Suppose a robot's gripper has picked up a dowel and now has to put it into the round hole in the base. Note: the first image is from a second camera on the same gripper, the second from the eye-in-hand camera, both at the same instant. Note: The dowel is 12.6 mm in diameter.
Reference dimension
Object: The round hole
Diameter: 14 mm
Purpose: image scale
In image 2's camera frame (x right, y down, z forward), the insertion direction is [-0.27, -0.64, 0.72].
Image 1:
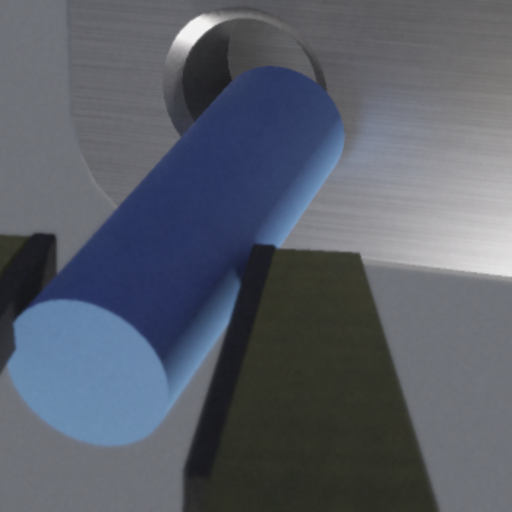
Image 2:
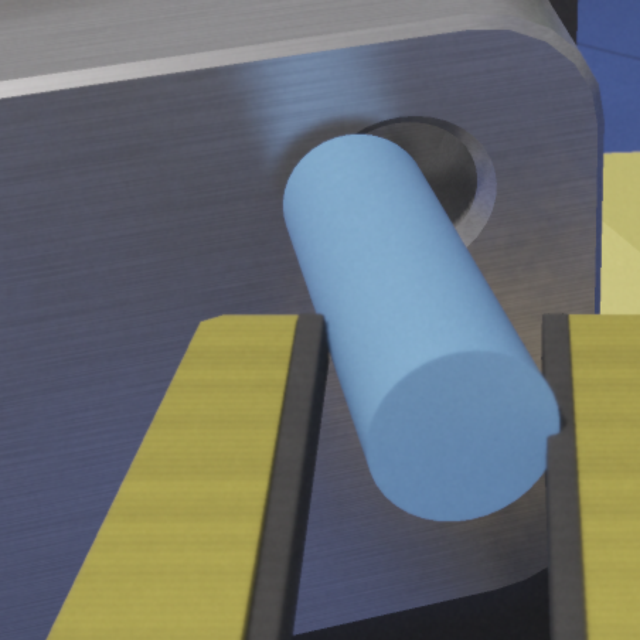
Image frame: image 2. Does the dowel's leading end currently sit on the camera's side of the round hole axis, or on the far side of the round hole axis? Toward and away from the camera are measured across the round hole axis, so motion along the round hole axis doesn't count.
camera's side

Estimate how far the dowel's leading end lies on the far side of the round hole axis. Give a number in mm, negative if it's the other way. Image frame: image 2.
-3

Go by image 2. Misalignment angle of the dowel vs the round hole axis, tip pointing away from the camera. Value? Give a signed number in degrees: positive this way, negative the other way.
+11

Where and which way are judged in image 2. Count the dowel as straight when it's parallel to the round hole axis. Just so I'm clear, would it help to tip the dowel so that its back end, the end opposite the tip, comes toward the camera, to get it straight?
No

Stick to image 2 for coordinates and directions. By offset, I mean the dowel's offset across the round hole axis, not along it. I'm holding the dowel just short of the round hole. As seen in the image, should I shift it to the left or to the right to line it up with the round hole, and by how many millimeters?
To the right, 4 mm

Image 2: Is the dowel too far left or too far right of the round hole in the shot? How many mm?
Left, 4 mm

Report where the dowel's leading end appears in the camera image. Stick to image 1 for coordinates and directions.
(281, 126)

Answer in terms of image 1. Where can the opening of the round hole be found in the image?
(244, 92)

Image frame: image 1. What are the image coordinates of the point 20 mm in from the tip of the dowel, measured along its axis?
(197, 233)

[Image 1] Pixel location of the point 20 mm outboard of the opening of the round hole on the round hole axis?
(157, 148)

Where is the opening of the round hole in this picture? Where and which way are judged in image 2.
(405, 198)

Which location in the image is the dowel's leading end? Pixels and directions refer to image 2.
(356, 203)

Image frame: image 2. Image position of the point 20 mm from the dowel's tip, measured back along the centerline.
(402, 303)

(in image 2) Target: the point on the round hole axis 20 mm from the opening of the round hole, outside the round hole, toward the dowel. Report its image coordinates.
(457, 336)

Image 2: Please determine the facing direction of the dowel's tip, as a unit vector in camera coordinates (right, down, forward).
[-0.28, -0.48, 0.83]

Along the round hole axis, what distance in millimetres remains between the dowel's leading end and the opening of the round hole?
3 mm

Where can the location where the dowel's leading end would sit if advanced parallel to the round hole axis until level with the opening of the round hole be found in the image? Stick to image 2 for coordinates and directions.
(350, 186)

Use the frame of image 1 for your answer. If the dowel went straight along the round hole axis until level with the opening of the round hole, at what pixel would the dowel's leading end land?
(290, 119)
